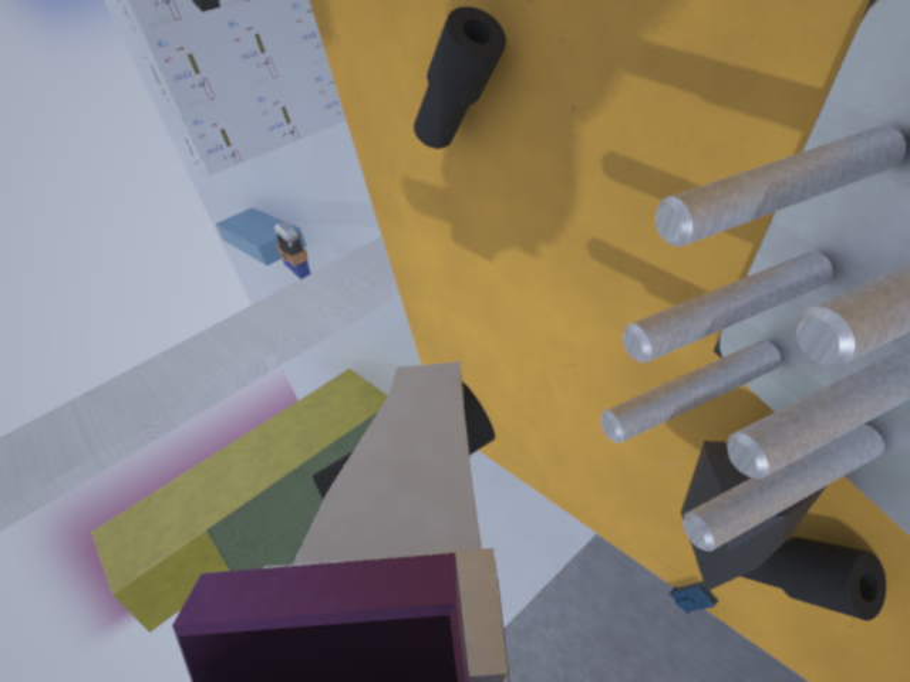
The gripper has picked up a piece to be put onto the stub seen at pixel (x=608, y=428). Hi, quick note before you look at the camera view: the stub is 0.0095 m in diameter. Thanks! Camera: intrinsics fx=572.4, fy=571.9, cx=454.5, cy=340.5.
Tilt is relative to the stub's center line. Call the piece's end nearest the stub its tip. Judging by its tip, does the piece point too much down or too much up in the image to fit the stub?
up
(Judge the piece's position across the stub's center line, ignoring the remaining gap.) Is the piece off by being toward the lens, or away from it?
Away from the lens, 26 mm.
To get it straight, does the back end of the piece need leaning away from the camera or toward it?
Toward the camera
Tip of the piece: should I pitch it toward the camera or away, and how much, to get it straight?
Away, 5.2°
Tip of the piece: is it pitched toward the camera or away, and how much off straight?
Toward, 5.2°
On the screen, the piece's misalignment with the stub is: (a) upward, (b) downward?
(a) upward
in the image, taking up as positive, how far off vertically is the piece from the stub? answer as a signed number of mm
+20 mm
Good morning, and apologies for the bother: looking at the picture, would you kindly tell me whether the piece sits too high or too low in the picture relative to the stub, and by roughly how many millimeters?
Too high, by 20 mm
